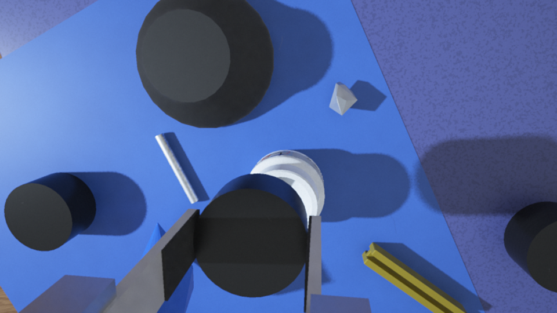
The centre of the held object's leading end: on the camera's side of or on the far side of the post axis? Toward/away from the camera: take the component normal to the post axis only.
camera's side
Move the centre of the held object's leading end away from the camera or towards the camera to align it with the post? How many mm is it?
away, 2.0 mm
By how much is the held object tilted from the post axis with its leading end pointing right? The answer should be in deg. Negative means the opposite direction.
-1
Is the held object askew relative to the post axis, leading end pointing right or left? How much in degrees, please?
left, 1 deg
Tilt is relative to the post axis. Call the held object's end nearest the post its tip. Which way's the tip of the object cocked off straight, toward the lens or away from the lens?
Away
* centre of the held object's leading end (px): (258, 220)
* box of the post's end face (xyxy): [245, 171, 317, 239]
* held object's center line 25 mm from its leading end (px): (250, 242)
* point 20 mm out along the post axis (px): (277, 220)
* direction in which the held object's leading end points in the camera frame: [0.08, -0.18, 0.98]
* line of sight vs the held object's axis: 22 deg
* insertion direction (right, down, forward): [0.10, -0.21, 0.97]
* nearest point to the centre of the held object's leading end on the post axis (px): (274, 230)
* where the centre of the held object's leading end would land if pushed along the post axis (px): (267, 198)
